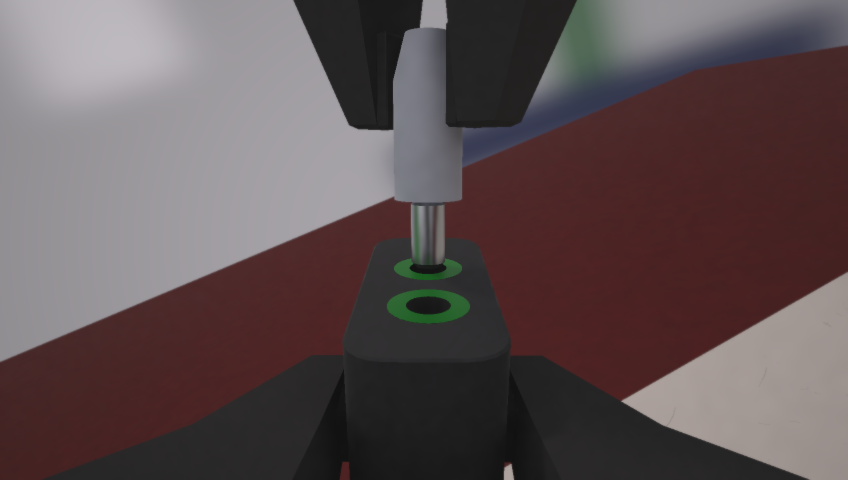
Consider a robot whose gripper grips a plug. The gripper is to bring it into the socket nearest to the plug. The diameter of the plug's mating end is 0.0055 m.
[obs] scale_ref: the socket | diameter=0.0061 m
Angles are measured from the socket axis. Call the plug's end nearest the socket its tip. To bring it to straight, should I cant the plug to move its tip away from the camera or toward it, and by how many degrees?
Tip away from the camera, 6°
